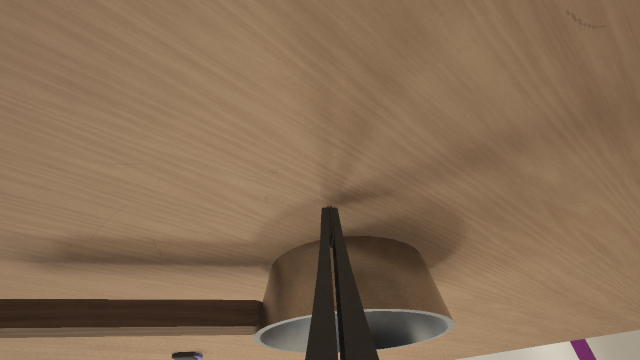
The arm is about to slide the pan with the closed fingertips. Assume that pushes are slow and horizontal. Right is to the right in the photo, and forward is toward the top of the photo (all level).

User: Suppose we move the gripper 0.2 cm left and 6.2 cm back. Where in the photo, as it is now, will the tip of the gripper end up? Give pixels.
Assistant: (322, 267)

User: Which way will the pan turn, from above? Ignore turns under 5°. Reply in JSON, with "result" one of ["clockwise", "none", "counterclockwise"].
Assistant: {"result": "none"}
